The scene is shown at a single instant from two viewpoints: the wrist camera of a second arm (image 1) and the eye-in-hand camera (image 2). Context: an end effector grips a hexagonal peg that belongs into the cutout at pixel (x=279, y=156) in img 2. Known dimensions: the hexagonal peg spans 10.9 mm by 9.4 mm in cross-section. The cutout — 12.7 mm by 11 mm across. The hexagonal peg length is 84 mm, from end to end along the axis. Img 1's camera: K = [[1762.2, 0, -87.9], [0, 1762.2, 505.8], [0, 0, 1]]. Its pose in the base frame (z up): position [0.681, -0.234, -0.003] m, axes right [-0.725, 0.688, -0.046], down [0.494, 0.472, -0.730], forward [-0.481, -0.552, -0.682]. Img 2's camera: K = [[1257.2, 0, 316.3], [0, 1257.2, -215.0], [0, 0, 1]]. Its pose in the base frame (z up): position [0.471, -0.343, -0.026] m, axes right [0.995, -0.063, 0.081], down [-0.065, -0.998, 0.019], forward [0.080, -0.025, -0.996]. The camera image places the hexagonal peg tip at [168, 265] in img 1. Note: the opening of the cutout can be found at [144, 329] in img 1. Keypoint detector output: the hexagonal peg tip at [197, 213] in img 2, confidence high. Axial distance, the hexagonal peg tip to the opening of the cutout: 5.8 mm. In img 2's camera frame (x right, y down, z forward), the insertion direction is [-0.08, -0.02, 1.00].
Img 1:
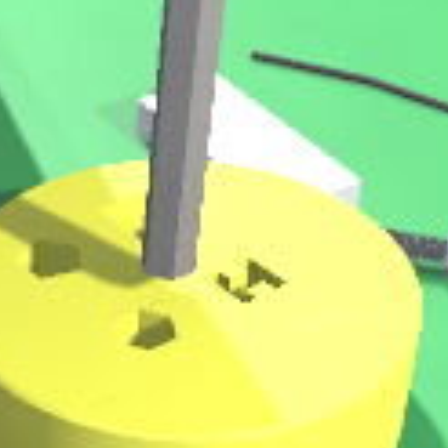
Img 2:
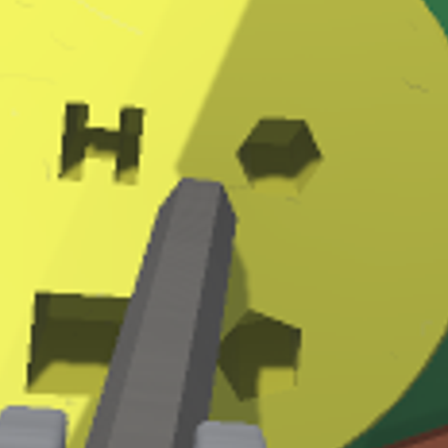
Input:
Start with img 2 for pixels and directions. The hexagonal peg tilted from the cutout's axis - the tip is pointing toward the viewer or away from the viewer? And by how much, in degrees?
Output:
toward, 1°
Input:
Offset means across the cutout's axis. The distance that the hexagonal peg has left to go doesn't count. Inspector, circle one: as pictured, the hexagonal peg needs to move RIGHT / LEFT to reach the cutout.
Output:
Right
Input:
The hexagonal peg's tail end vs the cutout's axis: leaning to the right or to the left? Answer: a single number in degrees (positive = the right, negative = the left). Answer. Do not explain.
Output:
-4
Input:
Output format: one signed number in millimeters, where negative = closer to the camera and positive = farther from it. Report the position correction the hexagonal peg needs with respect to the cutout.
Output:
-5
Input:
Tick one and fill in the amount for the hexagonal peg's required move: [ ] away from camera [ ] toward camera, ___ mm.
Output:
Toward camera, 5 mm
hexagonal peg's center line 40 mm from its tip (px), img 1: [187, 67]
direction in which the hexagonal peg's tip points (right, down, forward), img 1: [0.01, 0.78, 0.63]
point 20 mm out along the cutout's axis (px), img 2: [287, 206]
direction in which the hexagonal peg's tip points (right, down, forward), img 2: [-0.01, -0.05, 1.00]
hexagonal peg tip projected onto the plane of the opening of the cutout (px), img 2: [198, 198]
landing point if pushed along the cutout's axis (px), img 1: [166, 290]
